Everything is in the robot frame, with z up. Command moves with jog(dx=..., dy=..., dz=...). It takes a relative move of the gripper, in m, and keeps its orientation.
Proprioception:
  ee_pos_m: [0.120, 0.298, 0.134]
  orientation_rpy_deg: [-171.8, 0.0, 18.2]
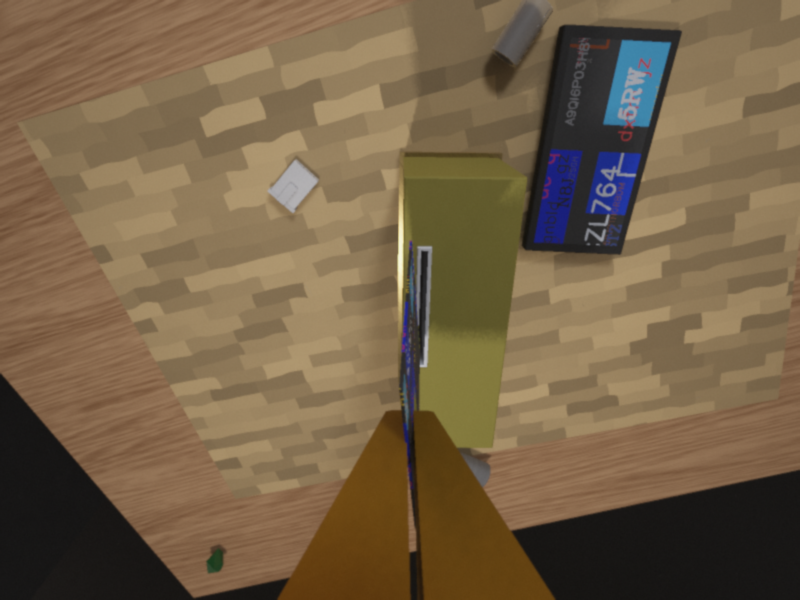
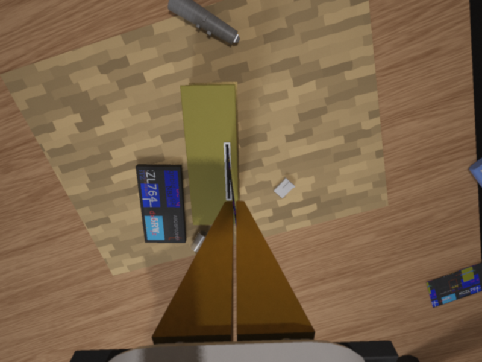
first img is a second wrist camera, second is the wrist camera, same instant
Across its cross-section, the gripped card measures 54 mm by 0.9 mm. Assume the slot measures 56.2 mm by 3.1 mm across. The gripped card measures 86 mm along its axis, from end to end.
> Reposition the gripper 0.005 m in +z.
jog(dx=0.000, dy=0.000, dz=0.005)
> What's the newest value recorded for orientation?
[-171.8, 0.0, 18.2]
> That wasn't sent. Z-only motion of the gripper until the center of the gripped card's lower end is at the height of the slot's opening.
jog(dx=0.000, dy=0.000, dz=-0.003)
